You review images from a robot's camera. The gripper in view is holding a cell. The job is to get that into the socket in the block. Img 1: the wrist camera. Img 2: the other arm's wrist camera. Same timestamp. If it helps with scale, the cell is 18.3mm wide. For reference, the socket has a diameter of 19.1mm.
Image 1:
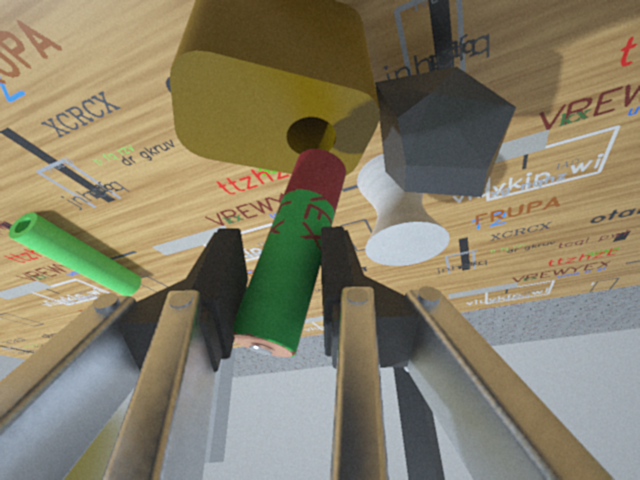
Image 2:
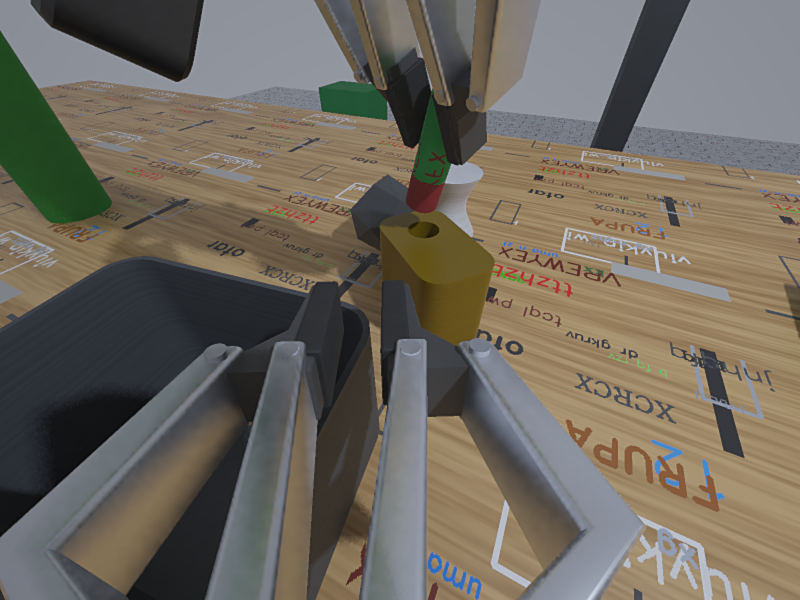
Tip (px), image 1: (321, 168)
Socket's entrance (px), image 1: (311, 138)
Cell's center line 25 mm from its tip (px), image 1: (302, 224)
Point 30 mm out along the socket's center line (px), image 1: (312, 199)
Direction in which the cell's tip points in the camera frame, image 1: [0.24, -0.84, 0.49]
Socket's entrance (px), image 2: (423, 229)
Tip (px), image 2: (421, 203)
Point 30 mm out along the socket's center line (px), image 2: (426, 180)
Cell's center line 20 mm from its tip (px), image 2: (430, 171)
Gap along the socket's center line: 16 mm
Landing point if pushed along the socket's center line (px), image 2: (419, 227)
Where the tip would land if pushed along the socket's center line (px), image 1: (320, 138)
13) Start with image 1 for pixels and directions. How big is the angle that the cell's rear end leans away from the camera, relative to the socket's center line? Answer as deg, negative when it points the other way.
1
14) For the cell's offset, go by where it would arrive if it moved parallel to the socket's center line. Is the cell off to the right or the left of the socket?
It's off to the right.
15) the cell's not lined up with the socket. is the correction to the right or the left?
to the left
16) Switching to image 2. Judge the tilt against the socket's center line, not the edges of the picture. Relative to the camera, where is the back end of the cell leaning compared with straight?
Toward the camera
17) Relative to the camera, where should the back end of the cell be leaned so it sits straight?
Away from the camera
